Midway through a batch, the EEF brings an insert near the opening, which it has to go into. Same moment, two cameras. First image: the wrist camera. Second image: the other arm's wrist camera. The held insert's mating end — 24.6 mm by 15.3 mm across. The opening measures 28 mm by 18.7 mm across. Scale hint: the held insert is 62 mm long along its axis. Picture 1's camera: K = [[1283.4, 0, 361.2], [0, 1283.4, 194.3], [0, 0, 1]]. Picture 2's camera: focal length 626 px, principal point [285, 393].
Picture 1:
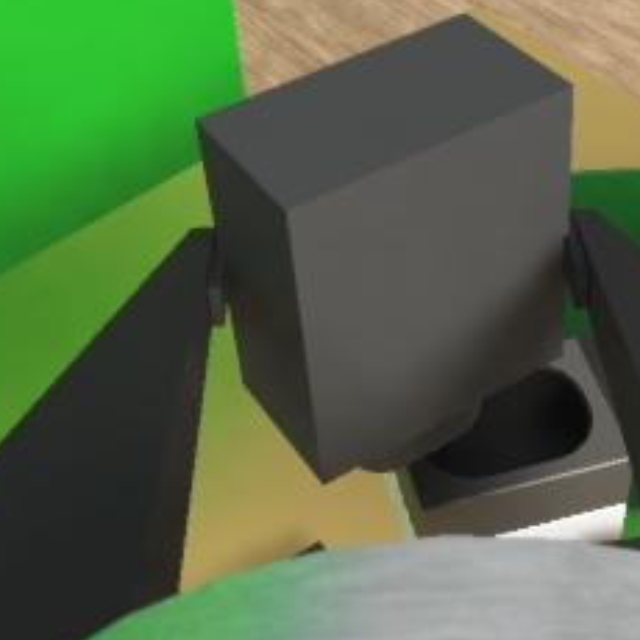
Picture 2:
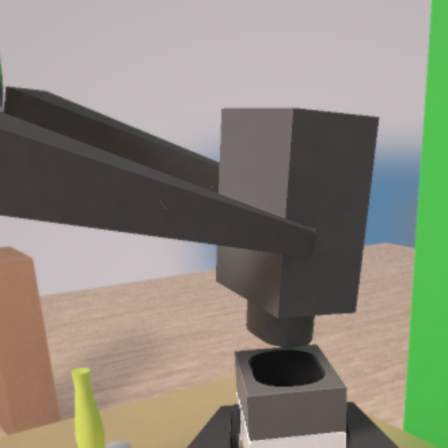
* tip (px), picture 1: [406, 422]
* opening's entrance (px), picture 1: [502, 418]
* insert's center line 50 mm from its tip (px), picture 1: [389, 173]
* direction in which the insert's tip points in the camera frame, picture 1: [0.07, 0.79, 0.61]
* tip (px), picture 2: [278, 335]
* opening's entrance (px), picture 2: [285, 366]
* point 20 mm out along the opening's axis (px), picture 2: [283, 297]
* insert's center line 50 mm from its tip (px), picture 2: [291, 159]
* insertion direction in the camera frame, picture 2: [0.03, 0.92, 0.40]
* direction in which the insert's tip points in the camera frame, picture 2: [-0.07, 0.92, 0.37]
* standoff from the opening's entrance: 4.3 mm
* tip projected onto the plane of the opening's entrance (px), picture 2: [278, 348]
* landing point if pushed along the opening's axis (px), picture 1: [407, 438]
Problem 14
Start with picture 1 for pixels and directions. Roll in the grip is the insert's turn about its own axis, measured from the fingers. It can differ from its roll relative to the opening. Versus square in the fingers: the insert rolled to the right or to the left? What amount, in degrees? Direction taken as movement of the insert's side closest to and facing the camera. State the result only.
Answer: right, 31°
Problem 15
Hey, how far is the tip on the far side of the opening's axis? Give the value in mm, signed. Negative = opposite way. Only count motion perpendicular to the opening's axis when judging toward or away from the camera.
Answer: -4.6
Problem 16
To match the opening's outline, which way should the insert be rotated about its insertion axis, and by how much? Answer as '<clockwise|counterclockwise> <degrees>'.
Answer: clockwise 18
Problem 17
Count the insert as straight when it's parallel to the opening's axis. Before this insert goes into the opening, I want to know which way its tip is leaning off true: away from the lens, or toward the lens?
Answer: Toward the lens
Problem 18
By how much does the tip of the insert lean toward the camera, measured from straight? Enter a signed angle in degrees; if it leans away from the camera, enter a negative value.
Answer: 6°
